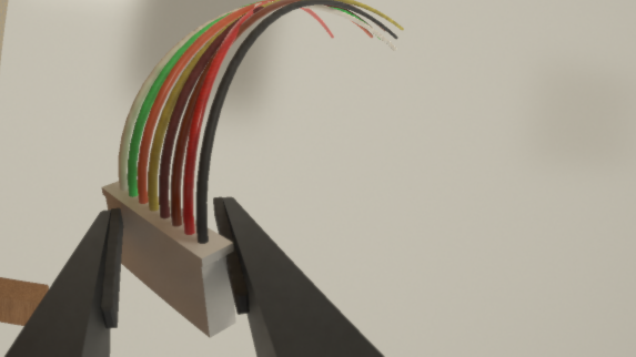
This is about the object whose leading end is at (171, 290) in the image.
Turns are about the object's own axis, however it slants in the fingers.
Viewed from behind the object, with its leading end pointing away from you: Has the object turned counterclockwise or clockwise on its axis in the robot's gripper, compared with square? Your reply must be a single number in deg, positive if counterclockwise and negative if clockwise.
32
